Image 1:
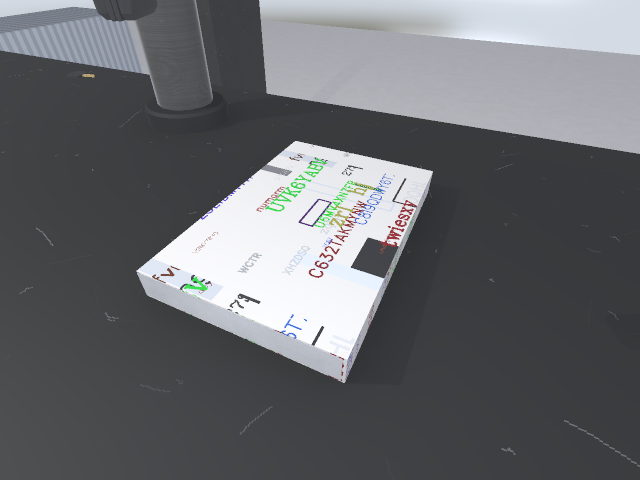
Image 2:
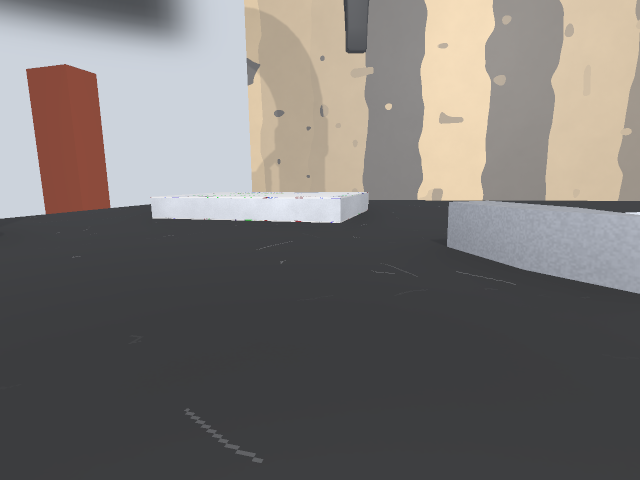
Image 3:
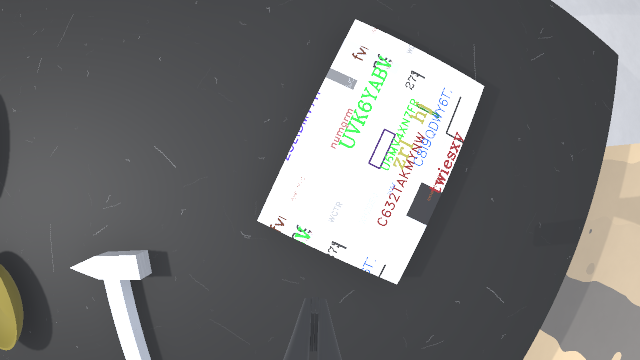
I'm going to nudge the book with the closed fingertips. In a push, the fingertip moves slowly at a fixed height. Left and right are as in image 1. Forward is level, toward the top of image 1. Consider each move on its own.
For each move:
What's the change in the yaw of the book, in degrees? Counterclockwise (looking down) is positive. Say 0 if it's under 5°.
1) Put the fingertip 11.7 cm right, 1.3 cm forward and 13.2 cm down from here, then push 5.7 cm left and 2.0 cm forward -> -15
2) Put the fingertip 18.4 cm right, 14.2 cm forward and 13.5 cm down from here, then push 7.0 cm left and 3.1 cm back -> 10
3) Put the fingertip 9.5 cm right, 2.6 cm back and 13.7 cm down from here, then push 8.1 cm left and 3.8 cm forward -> -29
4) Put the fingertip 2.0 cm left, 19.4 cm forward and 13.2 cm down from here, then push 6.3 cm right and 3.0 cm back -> -12
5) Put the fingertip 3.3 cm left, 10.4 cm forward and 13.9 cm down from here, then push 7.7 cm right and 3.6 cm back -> 20
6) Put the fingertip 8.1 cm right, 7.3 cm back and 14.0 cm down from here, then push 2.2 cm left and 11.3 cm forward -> -15
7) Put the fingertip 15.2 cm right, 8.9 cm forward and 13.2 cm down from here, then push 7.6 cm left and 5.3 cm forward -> 30
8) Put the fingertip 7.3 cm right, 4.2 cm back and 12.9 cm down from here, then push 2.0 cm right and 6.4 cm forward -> 0
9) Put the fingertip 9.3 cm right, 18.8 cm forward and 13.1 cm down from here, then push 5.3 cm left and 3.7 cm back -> 17
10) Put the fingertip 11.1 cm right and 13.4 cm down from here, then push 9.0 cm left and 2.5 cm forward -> -31
